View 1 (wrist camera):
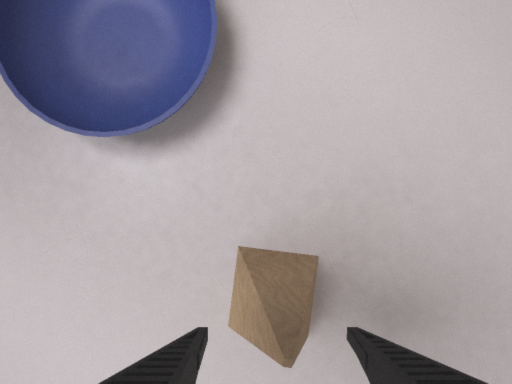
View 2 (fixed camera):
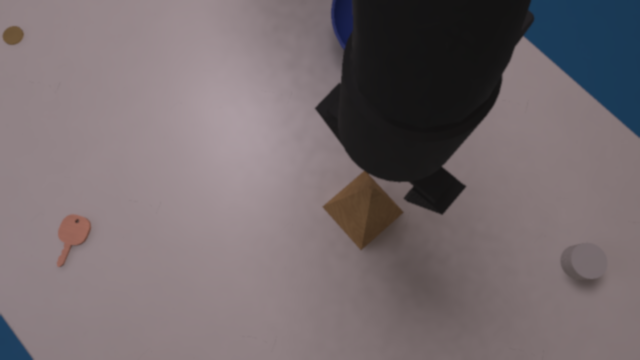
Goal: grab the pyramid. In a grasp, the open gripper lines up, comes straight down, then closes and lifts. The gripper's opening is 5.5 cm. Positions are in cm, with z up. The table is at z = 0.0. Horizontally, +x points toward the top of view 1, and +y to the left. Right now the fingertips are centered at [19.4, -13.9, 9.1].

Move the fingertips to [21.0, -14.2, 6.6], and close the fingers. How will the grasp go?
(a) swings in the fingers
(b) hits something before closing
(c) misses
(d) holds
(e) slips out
c
